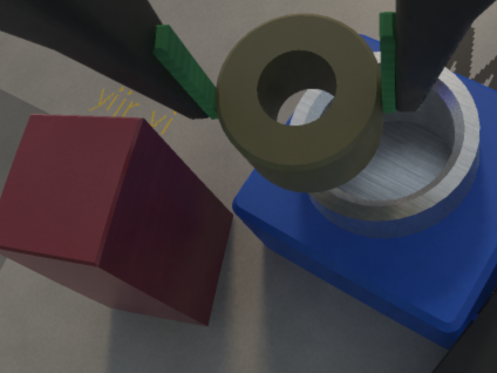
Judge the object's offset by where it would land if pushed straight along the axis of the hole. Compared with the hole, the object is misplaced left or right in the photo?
Left

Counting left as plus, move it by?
-12.5 mm

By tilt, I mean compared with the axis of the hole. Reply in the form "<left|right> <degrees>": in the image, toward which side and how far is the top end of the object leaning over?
right 2

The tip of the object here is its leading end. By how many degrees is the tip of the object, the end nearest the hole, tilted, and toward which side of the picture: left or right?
2° to the left

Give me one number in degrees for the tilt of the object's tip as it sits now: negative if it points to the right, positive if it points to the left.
+2°

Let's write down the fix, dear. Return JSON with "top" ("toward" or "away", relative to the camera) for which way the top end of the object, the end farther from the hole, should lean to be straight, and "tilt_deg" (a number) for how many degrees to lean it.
{"top": "away", "tilt_deg": 14}

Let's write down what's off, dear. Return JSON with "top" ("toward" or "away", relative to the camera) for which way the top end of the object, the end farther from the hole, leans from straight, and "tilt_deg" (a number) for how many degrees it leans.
{"top": "toward", "tilt_deg": 14}

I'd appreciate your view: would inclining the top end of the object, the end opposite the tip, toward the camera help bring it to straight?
No
